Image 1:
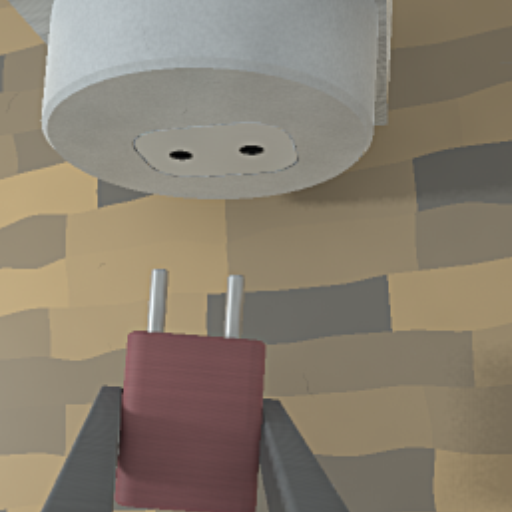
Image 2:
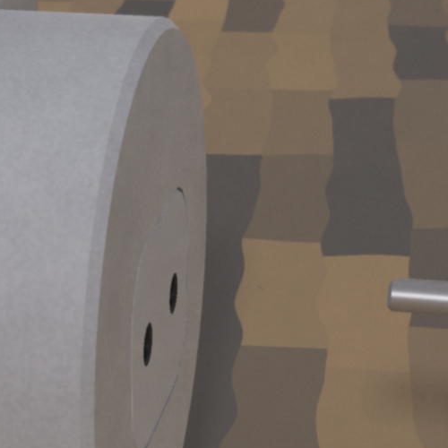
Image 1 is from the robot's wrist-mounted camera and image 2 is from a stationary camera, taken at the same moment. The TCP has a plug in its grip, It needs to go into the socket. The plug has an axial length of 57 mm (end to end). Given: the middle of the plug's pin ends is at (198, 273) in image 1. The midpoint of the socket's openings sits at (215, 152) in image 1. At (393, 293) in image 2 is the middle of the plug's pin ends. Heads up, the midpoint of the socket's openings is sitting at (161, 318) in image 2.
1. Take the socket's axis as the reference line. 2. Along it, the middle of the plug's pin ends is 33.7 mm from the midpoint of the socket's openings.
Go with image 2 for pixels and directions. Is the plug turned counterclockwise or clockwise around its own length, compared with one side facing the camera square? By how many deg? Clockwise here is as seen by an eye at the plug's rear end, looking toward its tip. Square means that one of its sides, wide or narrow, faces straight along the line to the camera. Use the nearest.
counterclockwise, 1 degree
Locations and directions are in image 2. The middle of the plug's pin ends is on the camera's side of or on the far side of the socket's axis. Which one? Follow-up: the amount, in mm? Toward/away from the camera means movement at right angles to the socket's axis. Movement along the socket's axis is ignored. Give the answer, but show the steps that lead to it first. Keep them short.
Image 2: tip at (393, 293), socket at (161, 318)
Image 1: tip at (198, 273), socket at (215, 152)
Let g be the gap along the axis, d the offset away from image 2's camera, and s the offset downward in image 2
s ≈ -6.4 mm
In image 2 it looks 32.6 mm out along the axis: 0.98 g + 0.18 d = 32.6
In image 1 it looks -2.2 mm across the axis (right is positive): 0.99 d - 0.14 s = -2.2
Solving: g = 33.8 mm, d = -3.1 mm
So: camera's side, 3.1 mm
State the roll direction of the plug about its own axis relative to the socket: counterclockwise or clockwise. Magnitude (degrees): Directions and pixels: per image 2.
clockwise, 22 degrees
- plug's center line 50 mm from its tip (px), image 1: (183, 476)
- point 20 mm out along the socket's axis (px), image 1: (210, 227)
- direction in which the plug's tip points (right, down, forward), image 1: [0.08, -0.99, 0.09]
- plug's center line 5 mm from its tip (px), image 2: (429, 296)
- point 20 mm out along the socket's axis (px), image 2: (295, 329)
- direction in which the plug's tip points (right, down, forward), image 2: [-0.96, -0.08, 0.26]
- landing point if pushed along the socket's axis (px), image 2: (160, 275)
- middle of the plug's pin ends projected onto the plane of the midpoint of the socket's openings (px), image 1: (207, 142)
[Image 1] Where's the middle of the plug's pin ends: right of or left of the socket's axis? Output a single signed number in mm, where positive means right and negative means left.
-2.3
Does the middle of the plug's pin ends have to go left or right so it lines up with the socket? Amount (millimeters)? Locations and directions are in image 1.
right, 2.3 mm
